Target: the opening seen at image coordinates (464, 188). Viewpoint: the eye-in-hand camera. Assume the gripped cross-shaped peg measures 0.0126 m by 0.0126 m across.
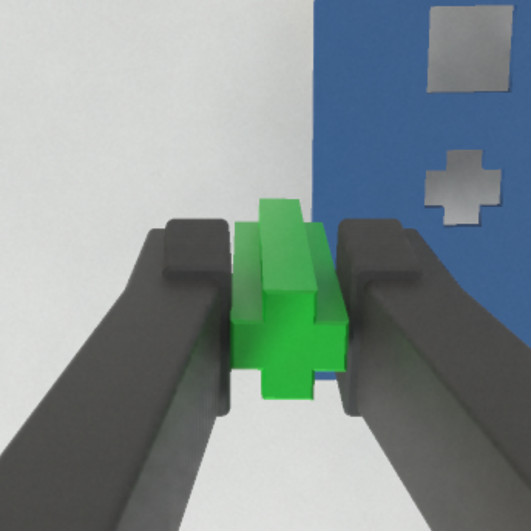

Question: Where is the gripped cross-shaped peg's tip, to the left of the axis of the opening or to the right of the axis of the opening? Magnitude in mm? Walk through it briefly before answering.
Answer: Tip at [278, 240], opening at [464, 188]
Gap along the axis ≈ 29.2 mm
Pushed straight in, it lands at [265, 199]
Its miss has a component of 198.2 px left
Scale that way ≈ 5.87 px/mm
Offset = 198.2 / 5.87 = 33.8 mm
Answer: 33.8 mm left
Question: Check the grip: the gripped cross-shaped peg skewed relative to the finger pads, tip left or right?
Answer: right
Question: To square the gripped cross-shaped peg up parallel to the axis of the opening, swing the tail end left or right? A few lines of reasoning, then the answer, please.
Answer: Tip at [278, 240]
30 mm back along its center line: [284, 305]
If it were straight, that would be at [295, 301]
The difference has a component of 10.9 px left
At about 8.38 px/mm, that's 10.9 / 8.38 = 1.3 mm
Its tail end leans asin(1.3 / 30) = 2° that way, so its tip points right
Answer: right
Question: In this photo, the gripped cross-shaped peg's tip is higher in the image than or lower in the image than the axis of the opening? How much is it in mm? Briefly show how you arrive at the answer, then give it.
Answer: Tip at [278, 240], opening at [464, 188]
Gap along the axis ≈ 29.2 mm
Pushed straight in, it lands at [265, 199]
Its miss has a component of 10.4 px toward the bottom of the picture
Scale that way ≈ 5.78 px/mm
Offset = 10.4 / 5.78 = 1.8 mm
Answer: 1.8 mm lower
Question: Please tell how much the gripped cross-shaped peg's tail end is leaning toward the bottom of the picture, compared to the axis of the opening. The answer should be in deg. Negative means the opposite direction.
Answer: 1
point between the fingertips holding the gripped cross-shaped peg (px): [281, 289]
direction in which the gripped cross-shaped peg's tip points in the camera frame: [0.04, -0.30, 0.95]
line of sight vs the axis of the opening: 18°
